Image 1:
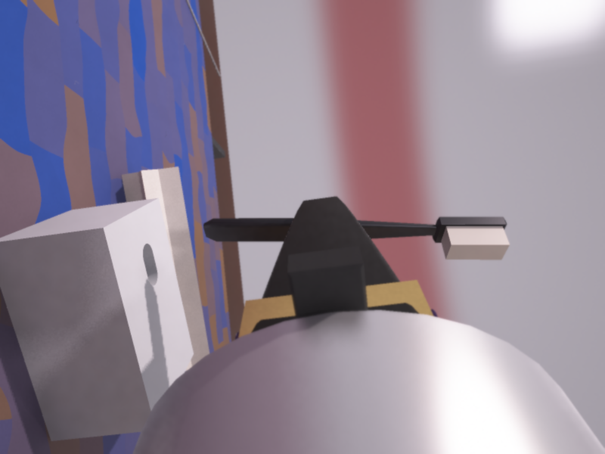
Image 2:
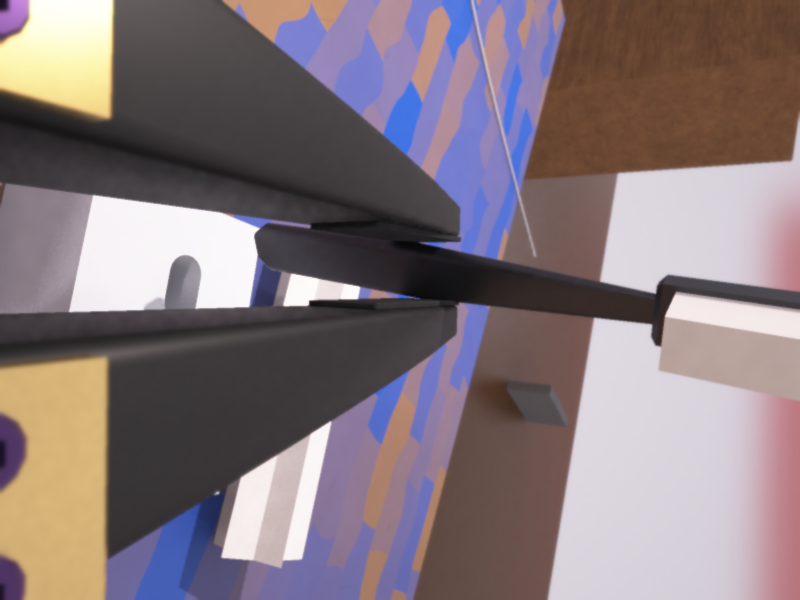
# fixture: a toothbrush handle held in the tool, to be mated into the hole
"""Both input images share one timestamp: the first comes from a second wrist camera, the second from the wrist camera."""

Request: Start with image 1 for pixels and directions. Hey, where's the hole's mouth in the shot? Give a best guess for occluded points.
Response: (150, 264)

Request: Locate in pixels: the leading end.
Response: (205, 230)

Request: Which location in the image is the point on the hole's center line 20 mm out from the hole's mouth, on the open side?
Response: (198, 258)

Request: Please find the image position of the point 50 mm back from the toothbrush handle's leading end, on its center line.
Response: (331, 230)

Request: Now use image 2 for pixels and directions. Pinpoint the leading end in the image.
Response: (259, 244)

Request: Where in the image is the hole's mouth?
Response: (183, 287)

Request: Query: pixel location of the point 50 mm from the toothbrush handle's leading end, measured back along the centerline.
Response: (437, 273)

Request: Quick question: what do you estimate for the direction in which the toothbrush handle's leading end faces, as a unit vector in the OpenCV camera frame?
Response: [-0.83, -0.16, 0.53]

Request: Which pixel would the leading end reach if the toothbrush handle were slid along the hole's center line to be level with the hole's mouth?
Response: (189, 245)

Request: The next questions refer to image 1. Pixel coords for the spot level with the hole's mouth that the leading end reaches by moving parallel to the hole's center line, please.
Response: (143, 238)

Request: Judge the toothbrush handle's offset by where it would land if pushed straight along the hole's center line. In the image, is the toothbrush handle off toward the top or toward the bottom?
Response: Top

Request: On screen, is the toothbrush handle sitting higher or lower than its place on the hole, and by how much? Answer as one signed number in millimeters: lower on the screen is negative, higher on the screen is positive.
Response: +10.9 mm

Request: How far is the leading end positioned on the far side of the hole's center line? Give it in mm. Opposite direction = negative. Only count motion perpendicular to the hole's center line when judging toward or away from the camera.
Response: -3.2

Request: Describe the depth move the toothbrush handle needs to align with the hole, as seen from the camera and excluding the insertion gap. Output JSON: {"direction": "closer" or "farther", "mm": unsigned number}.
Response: {"direction": "farther", "mm": 3.2}

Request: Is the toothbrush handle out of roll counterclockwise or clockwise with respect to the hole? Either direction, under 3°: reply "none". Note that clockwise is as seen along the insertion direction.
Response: Counterclockwise

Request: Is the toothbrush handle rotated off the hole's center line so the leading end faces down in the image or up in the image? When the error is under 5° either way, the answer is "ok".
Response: Up

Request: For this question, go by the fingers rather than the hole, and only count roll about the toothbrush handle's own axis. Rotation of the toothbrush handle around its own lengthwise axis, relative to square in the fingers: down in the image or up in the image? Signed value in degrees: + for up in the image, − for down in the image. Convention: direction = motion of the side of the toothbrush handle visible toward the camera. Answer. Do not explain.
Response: -23

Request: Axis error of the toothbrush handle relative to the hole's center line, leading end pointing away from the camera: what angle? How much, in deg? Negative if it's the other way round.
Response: -2

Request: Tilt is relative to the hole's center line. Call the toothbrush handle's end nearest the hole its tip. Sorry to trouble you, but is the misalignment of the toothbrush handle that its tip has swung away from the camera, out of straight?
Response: No
